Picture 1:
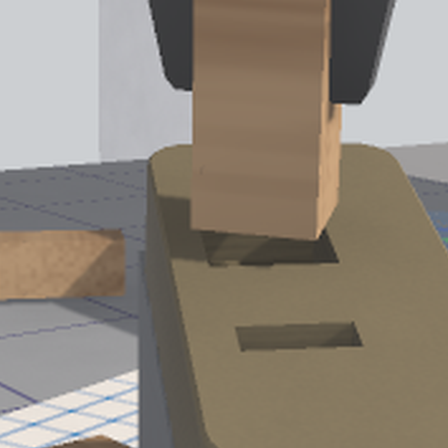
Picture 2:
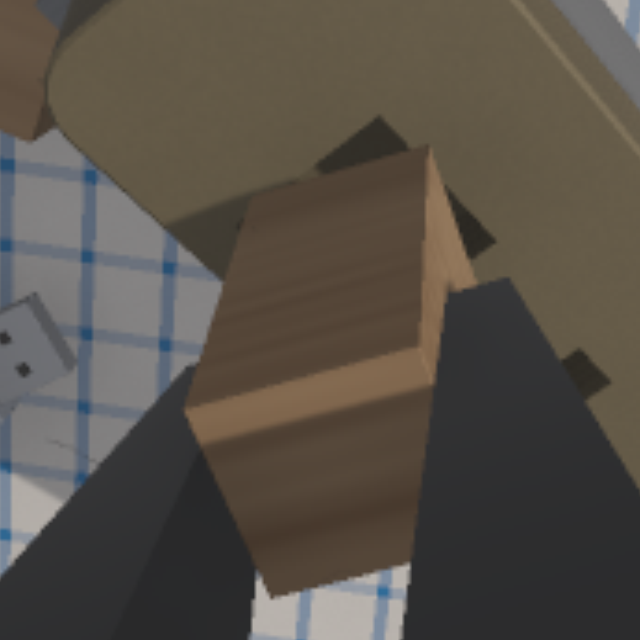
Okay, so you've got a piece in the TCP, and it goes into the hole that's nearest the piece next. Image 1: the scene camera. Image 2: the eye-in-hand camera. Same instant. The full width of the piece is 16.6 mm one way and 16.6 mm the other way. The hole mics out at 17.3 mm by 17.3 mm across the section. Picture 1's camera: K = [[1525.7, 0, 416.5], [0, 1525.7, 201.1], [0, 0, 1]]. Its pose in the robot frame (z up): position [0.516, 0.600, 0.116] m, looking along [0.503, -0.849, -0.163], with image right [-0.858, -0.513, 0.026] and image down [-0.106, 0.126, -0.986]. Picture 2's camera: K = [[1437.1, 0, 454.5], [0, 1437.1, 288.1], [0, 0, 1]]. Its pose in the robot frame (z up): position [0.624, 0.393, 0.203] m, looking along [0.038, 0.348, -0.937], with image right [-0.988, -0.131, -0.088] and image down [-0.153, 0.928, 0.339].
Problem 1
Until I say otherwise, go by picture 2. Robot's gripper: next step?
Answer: Swing the piece's tail end 5° right and 6° to the far side, pivoting on its leading end. Twist it 21° counterclockwise, as seen from its tail end. Then push it straight in.
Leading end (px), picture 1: (266, 215)
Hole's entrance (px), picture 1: (265, 234)
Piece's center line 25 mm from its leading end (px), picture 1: (272, 33)
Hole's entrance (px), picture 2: (367, 234)
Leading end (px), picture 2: (369, 250)
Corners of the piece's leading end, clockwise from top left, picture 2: (251, 195), (428, 143), (483, 304), (314, 350)
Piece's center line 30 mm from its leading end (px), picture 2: (347, 429)
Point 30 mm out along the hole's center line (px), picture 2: (383, 437)
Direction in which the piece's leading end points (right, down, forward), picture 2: [0.00, -0.45, 0.89]
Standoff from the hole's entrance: 2.9 mm
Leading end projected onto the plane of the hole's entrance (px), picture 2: (368, 234)
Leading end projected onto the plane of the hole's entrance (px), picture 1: (265, 235)
